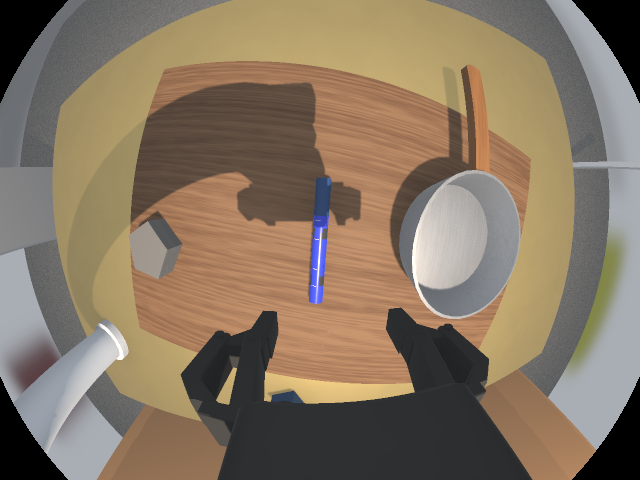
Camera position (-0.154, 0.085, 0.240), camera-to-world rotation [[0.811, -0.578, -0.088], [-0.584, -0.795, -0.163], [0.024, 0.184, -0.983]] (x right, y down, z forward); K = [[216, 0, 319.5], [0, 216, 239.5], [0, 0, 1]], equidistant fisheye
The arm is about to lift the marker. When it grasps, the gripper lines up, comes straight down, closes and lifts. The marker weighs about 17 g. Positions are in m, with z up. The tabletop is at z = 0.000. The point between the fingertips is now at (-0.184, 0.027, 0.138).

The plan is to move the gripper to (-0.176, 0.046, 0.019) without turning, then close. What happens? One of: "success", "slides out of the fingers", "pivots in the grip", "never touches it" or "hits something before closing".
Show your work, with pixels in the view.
Open fingertips: (290, 243) and (348, 243)
Their height above the table: 0.019 m
Way in: clear.
Between the pads: nothing. They close 0.003 m short of it.
Answer: never touches it

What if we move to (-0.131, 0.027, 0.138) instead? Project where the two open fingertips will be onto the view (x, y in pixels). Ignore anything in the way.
(359, 268) and (458, 264)

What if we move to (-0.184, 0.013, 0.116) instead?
(296, 318) and (386, 315)

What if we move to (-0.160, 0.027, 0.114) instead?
(313, 282) and (405, 279)

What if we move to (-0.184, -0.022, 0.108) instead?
(326, 344) and (403, 338)
